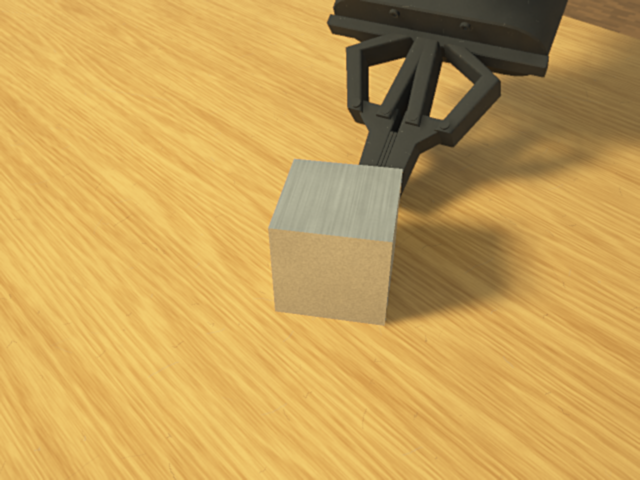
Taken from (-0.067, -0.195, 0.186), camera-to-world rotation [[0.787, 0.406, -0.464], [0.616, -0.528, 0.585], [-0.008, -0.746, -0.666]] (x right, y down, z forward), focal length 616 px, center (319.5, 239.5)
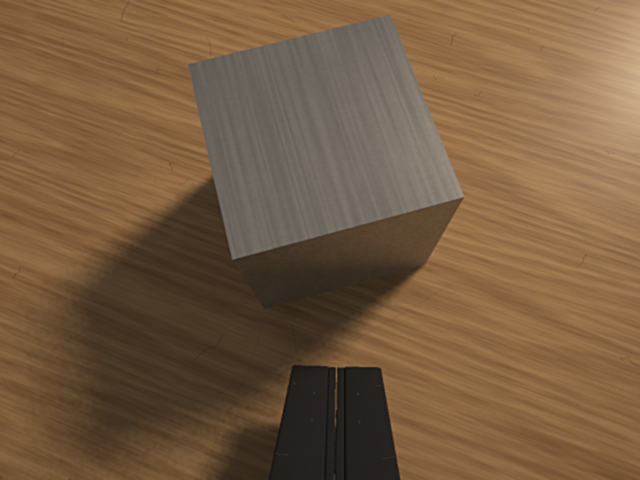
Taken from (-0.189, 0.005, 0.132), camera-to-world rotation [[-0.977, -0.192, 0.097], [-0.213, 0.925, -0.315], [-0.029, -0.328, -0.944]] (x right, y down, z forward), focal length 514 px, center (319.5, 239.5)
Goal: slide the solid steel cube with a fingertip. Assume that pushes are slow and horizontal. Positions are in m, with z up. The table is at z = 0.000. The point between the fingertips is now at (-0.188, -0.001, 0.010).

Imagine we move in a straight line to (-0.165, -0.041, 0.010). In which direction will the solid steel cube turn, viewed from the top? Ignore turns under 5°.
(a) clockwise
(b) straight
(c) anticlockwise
a

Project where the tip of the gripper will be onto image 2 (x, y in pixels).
(277, 212)

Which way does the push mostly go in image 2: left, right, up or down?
up

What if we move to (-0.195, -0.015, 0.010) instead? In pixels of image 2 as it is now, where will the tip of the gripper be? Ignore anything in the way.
(374, 335)
